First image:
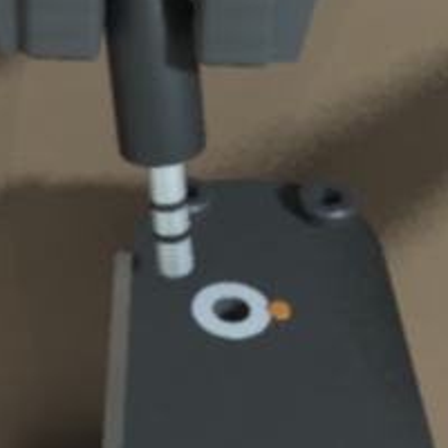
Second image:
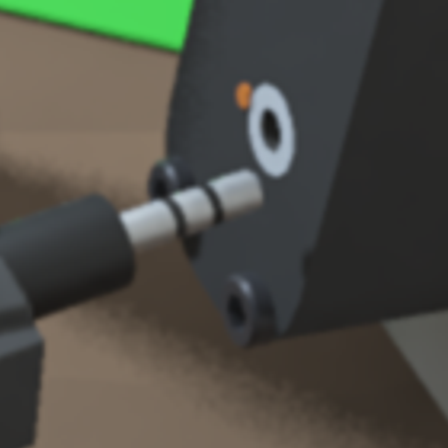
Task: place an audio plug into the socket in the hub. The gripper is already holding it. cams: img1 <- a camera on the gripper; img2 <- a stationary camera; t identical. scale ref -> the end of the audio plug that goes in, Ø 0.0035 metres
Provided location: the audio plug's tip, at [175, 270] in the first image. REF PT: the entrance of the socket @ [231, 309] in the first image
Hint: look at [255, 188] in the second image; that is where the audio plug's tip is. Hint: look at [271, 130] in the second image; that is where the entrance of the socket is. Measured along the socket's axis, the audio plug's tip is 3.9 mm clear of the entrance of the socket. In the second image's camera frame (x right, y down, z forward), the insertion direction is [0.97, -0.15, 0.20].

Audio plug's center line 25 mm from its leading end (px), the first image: [151, 38]
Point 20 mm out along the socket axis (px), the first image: [246, 143]
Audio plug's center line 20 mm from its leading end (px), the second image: [44, 263]
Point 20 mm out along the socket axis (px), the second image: [52, 164]
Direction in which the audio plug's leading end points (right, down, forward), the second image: [0.92, -0.31, 0.23]
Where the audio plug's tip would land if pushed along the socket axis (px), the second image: [298, 181]
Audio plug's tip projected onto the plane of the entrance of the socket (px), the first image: [174, 301]
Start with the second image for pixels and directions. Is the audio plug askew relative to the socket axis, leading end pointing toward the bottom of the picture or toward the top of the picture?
Up
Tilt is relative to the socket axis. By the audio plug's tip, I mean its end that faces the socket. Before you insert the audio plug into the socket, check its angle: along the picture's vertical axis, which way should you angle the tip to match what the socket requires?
Down
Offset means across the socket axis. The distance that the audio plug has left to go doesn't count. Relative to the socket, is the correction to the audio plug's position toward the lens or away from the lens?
Away from the lens
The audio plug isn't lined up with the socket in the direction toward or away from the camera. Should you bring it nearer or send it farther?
Farther
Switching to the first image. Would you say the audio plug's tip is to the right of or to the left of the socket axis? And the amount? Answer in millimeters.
Left, 5.8 mm
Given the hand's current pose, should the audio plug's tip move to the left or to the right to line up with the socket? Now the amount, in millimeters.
Right, 5.8 mm
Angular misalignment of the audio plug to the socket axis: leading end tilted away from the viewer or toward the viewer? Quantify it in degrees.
Toward, 5 degrees
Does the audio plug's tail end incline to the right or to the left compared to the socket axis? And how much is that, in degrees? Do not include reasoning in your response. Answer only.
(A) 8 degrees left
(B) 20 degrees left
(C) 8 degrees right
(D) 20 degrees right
A
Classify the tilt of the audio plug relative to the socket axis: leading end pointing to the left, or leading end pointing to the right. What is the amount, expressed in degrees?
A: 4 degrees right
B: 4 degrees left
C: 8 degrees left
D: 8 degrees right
D
